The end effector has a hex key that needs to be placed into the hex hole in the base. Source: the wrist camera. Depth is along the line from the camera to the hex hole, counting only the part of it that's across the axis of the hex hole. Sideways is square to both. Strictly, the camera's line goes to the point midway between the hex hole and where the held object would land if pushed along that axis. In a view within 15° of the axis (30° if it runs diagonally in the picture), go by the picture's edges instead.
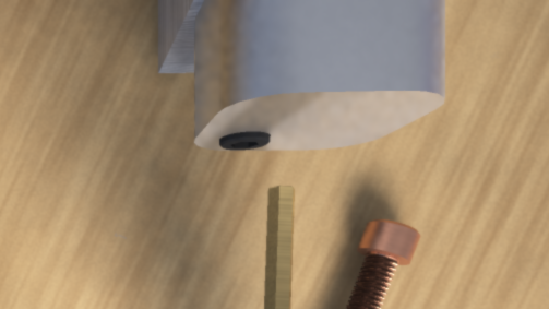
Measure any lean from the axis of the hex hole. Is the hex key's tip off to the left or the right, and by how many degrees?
The right, 2°
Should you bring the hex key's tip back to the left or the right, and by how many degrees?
The left, 2°
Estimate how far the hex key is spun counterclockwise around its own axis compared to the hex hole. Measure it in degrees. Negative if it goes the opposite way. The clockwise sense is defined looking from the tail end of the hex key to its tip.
-3
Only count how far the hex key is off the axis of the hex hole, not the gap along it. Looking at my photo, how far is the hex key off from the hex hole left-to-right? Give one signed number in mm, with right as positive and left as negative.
+7.5 mm
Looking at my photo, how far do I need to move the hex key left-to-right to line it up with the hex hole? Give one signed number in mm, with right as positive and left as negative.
-7.5 mm
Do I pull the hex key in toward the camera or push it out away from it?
Pull it in toward the camera, 5.4 mm.
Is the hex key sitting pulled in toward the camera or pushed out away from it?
Pushed out away from the camera, 5.4 mm.
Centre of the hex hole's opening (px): [244, 144]
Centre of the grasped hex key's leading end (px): [281, 187]
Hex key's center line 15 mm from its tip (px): [279, 256]
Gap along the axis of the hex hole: 8.8 mm
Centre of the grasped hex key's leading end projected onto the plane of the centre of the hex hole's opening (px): [281, 147]
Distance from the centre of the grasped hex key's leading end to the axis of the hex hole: 9.2 mm
